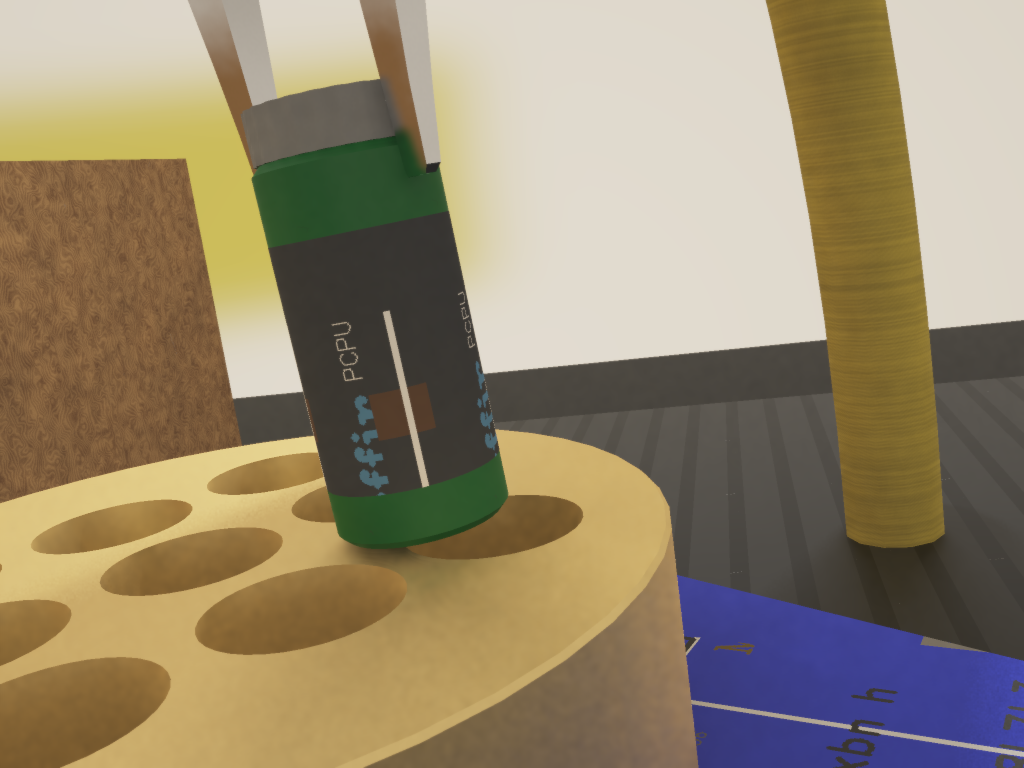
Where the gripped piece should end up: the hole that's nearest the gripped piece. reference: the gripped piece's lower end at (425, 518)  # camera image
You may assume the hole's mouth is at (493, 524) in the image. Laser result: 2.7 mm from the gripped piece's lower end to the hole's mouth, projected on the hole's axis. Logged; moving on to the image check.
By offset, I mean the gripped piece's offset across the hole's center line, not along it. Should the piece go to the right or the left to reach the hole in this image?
The right
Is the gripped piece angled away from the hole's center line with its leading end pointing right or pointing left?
Right
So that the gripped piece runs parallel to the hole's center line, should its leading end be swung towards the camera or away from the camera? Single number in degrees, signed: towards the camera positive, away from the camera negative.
-1.1
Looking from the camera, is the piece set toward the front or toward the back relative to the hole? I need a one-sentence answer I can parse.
It is set toward the back.
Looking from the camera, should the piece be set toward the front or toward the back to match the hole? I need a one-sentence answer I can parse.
It should be set toward the front.
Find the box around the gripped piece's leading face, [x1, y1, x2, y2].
[348, 491, 501, 548]
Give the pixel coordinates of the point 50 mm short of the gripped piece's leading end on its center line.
(379, 317)
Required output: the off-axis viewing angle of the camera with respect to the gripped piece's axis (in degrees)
73.5°
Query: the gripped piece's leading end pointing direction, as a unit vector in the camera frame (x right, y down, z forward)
[0.20, 0.96, 0.18]
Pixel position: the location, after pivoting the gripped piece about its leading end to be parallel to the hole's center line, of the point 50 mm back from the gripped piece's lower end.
(392, 315)
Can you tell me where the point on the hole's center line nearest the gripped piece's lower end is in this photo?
(491, 513)
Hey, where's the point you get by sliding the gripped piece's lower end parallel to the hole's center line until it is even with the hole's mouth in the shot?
(426, 529)
